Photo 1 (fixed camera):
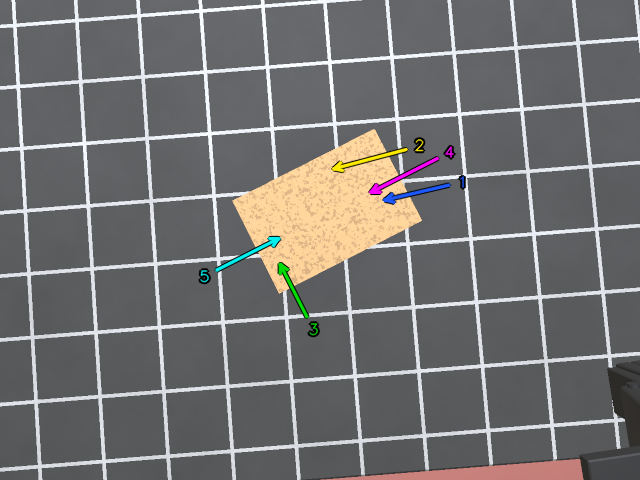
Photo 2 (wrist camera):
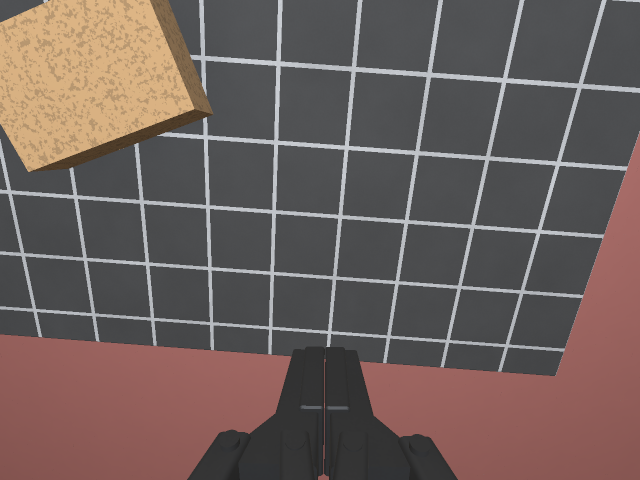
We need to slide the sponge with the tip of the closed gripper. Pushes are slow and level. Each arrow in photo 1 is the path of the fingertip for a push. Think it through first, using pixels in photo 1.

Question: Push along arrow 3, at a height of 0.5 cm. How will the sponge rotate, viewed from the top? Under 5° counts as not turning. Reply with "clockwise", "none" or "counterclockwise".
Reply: Center of mass: [326, 212]
Path: [306, 316] to [280, 264]
Looking along the push, its line passes 4.4 cm left of the center of mass.
Pushing on the left turns it clockwise.
Answer: clockwise
